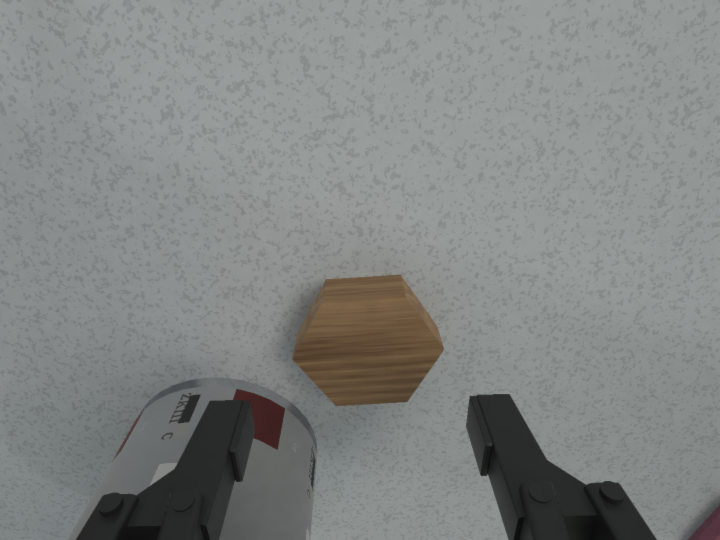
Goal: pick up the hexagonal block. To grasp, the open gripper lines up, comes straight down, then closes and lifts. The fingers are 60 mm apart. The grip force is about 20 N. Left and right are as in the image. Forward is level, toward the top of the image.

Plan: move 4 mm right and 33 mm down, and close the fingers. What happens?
It's held firmly, and lifts cleanly.

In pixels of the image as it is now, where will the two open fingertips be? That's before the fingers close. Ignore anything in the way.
(282, 342) and (456, 338)

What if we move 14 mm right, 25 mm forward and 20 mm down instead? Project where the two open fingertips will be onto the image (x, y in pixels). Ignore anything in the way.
(305, 300) and (508, 296)

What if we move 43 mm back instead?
(267, 513) and (453, 509)

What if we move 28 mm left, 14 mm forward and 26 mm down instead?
(176, 322) and (366, 318)

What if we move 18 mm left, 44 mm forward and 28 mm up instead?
(99, 347) and (430, 340)

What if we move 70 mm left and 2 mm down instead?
(2, 413) and (216, 408)

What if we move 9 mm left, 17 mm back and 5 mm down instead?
(232, 443) and (428, 439)
